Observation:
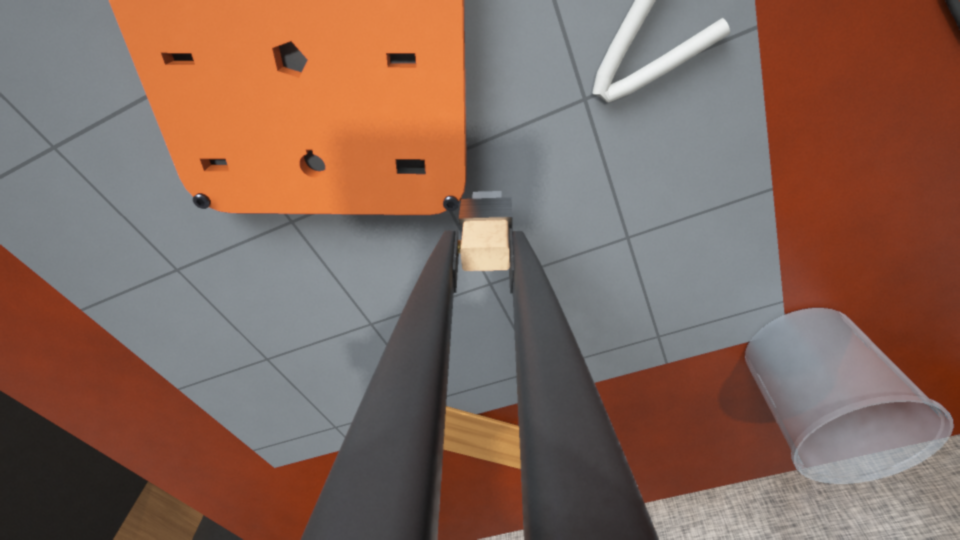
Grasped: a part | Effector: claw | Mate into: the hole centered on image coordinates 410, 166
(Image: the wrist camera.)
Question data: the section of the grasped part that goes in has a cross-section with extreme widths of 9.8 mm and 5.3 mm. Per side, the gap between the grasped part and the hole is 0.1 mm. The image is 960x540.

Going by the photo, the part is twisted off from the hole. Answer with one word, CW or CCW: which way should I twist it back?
CW
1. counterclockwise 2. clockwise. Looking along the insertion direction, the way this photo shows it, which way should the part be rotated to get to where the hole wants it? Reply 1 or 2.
2
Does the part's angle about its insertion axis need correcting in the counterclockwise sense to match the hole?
No.
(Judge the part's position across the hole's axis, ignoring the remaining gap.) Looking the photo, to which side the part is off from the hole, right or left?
Right
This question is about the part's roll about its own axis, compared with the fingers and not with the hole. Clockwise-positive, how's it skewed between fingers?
-3.4°
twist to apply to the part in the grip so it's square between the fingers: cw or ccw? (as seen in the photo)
cw
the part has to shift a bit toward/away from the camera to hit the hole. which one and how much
toward, 5.5 mm
